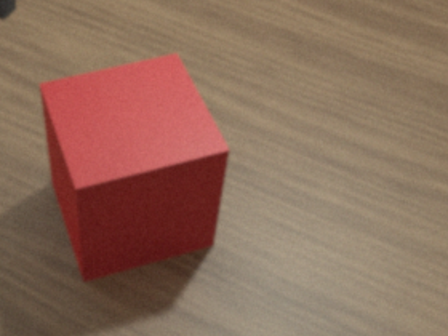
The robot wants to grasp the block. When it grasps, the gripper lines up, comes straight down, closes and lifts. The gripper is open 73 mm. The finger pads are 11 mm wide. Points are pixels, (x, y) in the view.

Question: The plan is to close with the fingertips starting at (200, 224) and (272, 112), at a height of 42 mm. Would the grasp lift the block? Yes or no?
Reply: No
